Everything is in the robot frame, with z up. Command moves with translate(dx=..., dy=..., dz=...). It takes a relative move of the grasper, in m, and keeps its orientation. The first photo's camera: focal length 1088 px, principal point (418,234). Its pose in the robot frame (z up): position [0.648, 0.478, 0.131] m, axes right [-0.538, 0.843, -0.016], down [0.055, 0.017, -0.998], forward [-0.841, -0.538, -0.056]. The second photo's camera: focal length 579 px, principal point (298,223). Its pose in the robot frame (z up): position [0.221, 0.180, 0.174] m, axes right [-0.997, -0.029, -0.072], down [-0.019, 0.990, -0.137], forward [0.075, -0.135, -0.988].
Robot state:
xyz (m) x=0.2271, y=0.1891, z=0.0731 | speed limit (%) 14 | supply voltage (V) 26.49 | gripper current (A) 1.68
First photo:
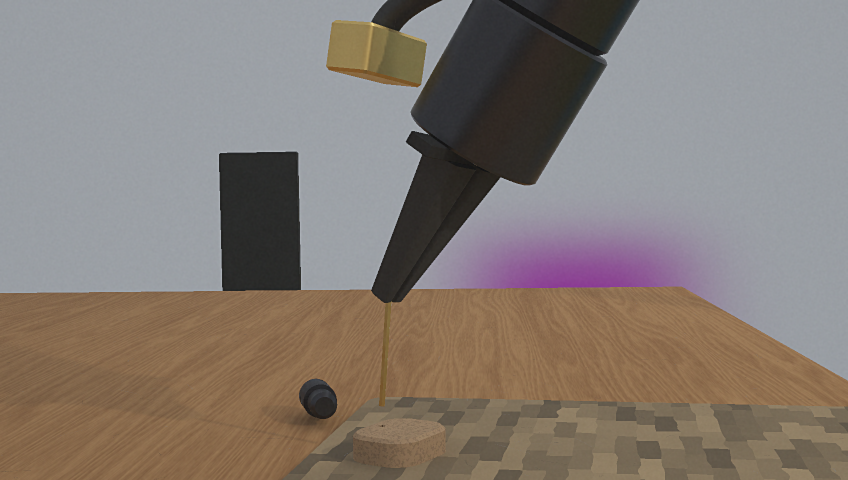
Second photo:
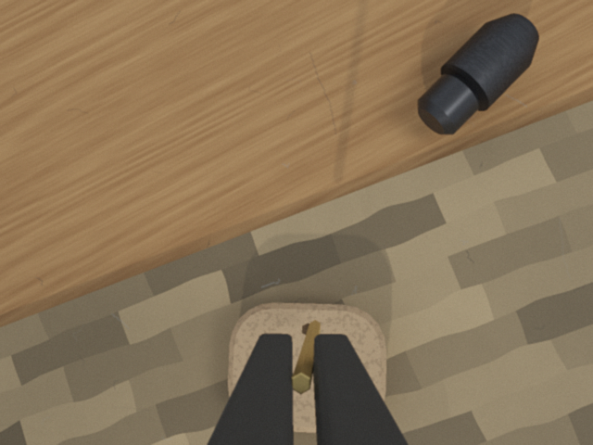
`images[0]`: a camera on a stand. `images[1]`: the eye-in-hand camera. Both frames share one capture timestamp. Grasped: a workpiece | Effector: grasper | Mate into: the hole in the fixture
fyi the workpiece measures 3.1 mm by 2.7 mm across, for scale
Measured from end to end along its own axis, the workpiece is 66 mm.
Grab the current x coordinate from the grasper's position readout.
0.2271
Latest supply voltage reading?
26.49 V
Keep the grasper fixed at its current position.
translate(dx=0.0000, dy=0.0000, dz=0.0000)
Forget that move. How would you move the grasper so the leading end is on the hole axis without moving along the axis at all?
translate(dx=0.0024, dy=0.0015, dz=0.0000)
